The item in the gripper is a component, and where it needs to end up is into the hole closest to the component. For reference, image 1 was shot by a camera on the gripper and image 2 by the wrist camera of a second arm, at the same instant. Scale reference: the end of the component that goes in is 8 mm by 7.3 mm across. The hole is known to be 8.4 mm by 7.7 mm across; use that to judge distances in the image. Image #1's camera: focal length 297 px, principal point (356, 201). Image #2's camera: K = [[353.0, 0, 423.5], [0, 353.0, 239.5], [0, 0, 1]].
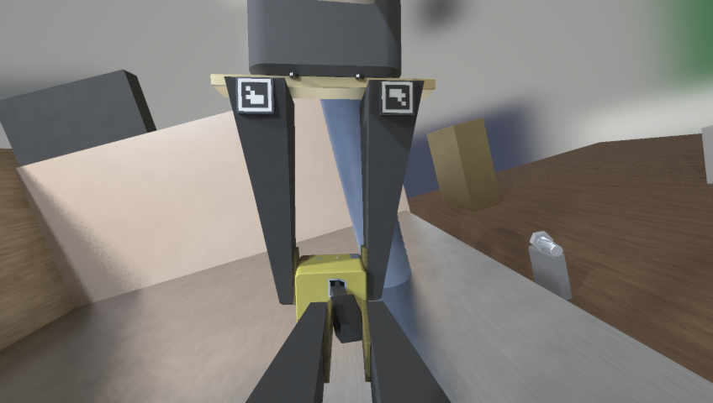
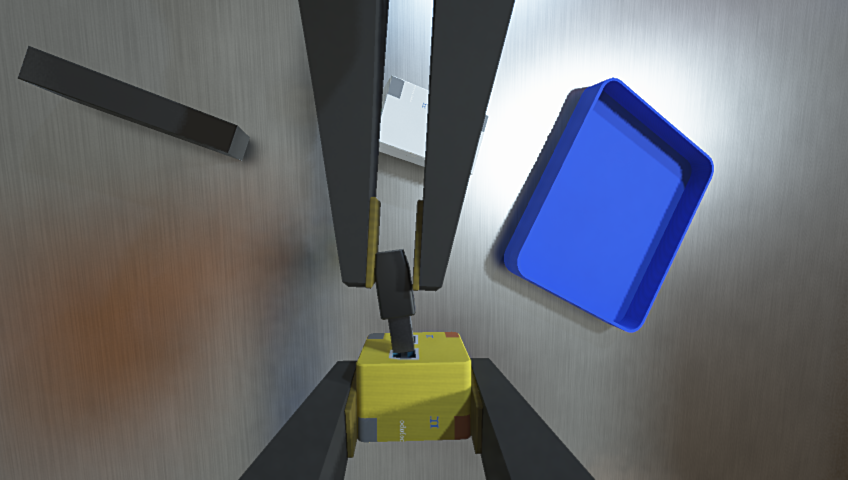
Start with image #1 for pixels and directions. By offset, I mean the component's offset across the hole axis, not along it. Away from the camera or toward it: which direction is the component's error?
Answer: Away from the camera.

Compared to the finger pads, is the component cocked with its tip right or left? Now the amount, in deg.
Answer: 11° left

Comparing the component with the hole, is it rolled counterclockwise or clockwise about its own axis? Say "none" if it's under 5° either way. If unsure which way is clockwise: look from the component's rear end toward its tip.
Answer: none
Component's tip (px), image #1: (337, 292)
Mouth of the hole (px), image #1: (337, 287)
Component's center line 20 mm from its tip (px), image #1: (345, 314)
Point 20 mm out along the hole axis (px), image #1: (339, 309)
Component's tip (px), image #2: (403, 348)
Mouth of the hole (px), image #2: (404, 353)
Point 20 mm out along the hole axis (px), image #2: (403, 293)
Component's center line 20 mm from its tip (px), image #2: (395, 290)
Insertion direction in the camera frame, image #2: [0.01, 1.00, 0.03]
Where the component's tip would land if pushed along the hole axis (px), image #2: (404, 351)
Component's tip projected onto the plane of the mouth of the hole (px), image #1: (337, 291)

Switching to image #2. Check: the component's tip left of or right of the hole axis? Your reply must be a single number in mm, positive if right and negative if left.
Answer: 0.0
